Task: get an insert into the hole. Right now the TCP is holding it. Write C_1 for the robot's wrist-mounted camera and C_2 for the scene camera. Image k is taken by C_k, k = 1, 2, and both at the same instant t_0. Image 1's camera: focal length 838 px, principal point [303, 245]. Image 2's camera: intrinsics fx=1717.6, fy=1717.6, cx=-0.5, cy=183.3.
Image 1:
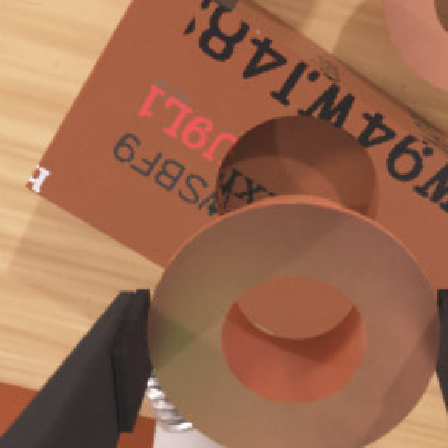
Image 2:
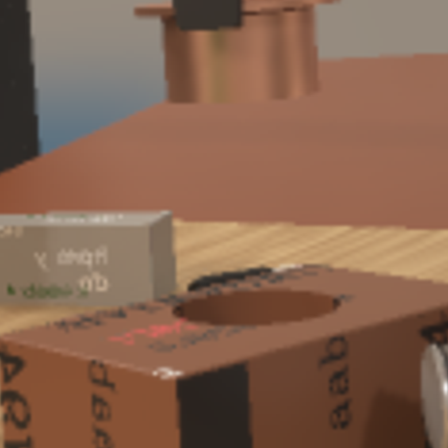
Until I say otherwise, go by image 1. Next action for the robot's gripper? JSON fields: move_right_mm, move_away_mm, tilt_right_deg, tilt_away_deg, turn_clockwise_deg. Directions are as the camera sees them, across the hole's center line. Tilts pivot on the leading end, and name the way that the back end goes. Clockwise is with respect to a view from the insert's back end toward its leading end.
{"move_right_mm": 0.0, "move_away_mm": 0.2, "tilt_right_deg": 0, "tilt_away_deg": 0, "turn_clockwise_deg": 0}

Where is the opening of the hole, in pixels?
[297, 196]

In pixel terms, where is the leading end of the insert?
[295, 283]

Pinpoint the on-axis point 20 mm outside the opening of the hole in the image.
[296, 223]

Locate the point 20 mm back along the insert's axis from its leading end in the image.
[294, 331]

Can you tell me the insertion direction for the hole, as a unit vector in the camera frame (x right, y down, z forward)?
[0.00, -0.38, 0.92]

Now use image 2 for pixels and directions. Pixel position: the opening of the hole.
[255, 306]

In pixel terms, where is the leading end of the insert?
[242, 95]

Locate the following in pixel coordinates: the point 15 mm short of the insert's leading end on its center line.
[239, 35]

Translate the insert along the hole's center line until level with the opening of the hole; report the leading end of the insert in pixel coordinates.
[255, 306]

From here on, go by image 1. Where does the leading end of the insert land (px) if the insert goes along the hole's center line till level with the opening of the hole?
[297, 195]
